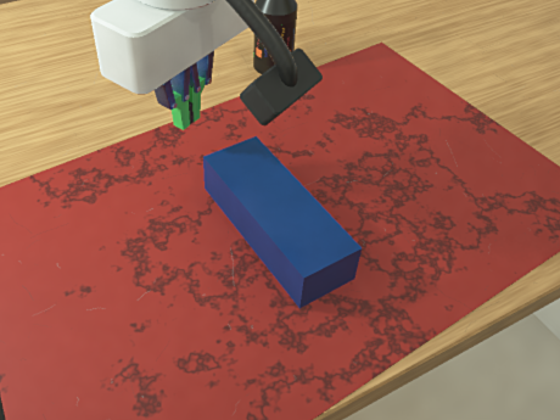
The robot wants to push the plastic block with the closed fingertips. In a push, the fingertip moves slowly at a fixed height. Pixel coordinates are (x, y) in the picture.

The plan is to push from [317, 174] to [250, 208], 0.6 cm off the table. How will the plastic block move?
It slides, and turns counterclockwise by about 40° (seen from above).
